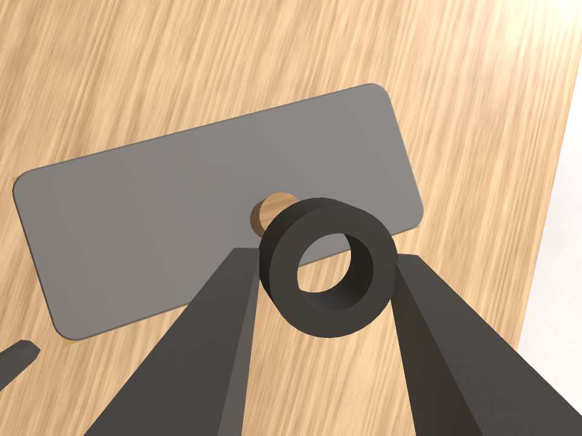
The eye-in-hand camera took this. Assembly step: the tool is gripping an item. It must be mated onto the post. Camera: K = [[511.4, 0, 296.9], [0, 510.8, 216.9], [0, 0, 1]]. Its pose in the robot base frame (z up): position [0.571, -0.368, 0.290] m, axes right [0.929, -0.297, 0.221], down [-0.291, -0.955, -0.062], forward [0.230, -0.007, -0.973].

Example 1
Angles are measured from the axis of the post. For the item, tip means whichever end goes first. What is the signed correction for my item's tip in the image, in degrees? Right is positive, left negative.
2.5°
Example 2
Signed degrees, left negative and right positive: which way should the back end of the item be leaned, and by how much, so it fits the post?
-2.5°
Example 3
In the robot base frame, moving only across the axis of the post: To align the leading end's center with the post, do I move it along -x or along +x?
+x
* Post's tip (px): [282, 215]
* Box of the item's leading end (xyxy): [257, 197, 373, 316]
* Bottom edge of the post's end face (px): [282, 238]
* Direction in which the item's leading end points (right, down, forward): [-0.26, -0.16, 0.95]
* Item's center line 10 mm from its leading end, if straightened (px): [332, 258]
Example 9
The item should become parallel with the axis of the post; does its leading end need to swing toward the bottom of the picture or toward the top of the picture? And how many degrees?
12.8° down
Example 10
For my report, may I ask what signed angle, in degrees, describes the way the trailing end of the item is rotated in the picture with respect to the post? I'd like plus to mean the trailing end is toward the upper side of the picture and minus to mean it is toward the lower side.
-12.8°
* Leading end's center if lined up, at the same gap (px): [323, 201]
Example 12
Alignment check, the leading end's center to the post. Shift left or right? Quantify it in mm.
1.3 mm right
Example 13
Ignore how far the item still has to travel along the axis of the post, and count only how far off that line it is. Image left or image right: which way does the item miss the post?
Image left
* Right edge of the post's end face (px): [304, 215]
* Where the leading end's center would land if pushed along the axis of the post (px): [277, 255]
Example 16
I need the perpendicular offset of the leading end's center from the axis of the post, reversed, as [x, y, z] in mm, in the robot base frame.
[4.5, 9.7, 0.0]
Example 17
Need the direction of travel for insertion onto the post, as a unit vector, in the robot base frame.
[0.00, 0.00, -1.00]
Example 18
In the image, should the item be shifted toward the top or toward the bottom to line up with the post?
Toward the top
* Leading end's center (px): [317, 257]
